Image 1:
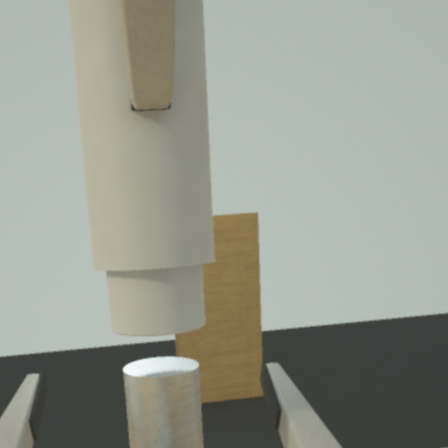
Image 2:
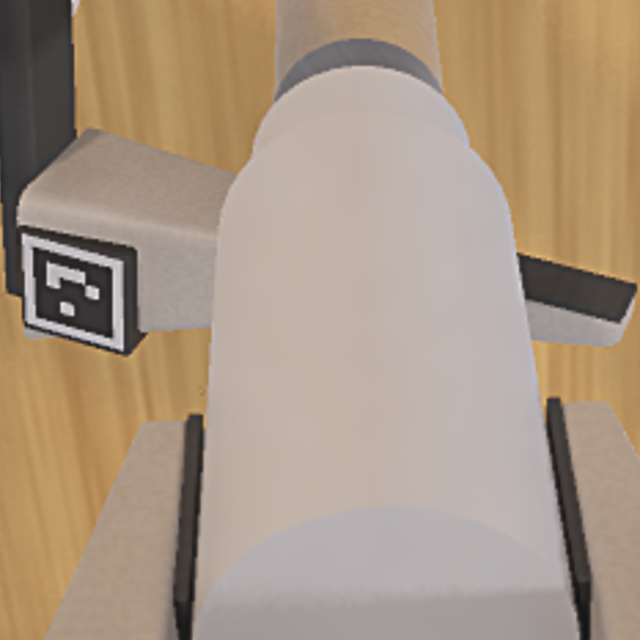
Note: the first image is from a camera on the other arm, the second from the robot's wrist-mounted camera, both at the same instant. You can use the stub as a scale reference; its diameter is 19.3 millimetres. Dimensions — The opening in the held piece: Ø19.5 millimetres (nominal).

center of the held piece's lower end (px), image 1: (158, 326)
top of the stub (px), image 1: (161, 366)
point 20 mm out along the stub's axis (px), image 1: (155, 288)
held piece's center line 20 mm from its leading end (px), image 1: (152, 246)
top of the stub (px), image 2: (359, 116)
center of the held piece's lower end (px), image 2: (361, 162)
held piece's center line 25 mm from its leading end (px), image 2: (368, 293)
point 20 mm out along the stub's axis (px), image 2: (363, 210)
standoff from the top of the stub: 10 mm
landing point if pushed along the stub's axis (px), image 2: (359, 115)
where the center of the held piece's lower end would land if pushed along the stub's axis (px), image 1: (160, 366)

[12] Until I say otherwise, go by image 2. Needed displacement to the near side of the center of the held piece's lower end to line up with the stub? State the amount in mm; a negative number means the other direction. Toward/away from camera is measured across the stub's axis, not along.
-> 0
